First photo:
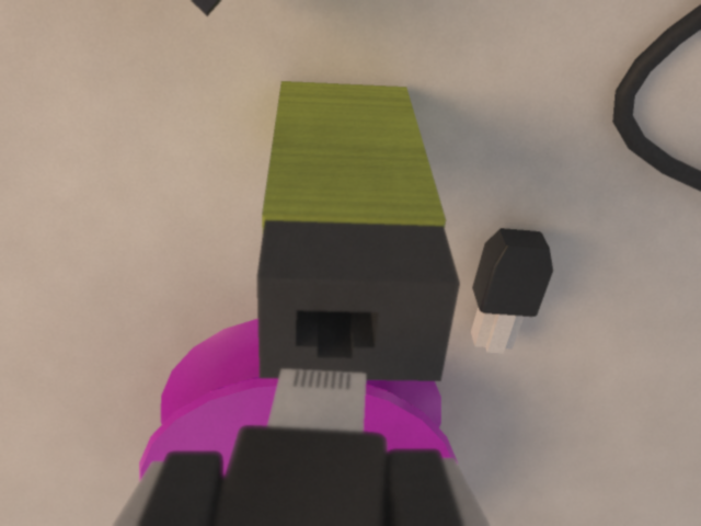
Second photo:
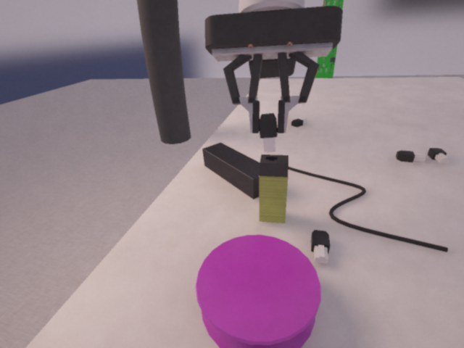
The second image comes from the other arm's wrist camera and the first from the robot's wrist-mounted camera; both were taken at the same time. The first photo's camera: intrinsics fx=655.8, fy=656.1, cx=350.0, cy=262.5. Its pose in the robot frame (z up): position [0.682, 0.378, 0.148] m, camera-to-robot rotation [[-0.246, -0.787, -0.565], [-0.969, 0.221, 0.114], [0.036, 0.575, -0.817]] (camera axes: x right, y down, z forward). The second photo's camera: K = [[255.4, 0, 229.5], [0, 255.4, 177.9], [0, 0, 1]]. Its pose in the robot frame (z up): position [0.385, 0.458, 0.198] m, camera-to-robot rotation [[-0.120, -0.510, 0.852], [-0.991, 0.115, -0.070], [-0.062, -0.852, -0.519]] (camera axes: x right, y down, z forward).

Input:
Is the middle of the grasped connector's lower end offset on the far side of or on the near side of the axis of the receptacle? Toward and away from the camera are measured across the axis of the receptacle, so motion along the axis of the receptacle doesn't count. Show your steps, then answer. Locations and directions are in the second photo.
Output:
The second photo: tip at [269, 150], receptacle at [271, 158]
The first photo: tip at [323, 389], receptacle at [336, 329]
Let g be the gap along the axis, d the offset away from the second photo's camera, and s the offset to the right in the second photo
s ≈ -2.0 mm
In the second photo it looks 7.5 mm out along the axis: 0.89 g + 0.45 d = 7.5
In the first photo it looks 8.3 mm out along the axis: 0.66 g - 0.76 d + 0.02 s = 8.3
Solving: g = 9.7 mm, d = -2.5 mm
Answer: near side

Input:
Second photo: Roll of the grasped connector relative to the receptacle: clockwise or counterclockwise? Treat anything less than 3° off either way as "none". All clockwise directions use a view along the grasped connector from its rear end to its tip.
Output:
none

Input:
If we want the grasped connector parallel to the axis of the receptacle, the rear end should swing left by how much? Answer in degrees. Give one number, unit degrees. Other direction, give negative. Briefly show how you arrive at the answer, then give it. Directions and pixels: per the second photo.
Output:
Tip at [269, 150]
30 mm back along its center line: [267, 121]
If it were straight, that would be at [270, 122]
The difference has a component of 2.7 px left
At about 1.04 px/mm, that's 2.7 / 1.04 = 2.6 mm
Its rear end leans asin(2.6 / 30) = 5° that way, so its tip points right
Answer: -5

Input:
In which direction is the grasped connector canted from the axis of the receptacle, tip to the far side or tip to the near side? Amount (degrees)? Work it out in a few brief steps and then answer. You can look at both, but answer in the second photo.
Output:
If it were straight, the grasped connector would be seen about 65° from end-on
It's seen about 74° from end-on
Its rear end leans 74 - 65 = 9° to the far side, so its tip points to the near side
Answer: near side, 9°
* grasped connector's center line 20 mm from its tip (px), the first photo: [307, 499]
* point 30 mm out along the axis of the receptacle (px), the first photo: [341, 506]
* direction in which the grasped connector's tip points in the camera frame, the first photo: [0.05, -0.44, 0.90]
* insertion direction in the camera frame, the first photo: [-0.04, -0.58, 0.82]
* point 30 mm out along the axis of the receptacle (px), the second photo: [272, 131]
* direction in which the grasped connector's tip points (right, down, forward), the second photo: [0.13, 0.92, 0.37]
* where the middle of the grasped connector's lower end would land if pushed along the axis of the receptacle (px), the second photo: [269, 159]
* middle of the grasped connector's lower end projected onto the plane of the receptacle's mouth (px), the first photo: [323, 342]

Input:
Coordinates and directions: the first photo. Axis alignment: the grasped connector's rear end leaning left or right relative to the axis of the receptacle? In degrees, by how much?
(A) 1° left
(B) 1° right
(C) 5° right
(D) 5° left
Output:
D

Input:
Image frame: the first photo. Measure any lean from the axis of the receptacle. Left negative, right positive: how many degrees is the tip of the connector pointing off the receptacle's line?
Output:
5°
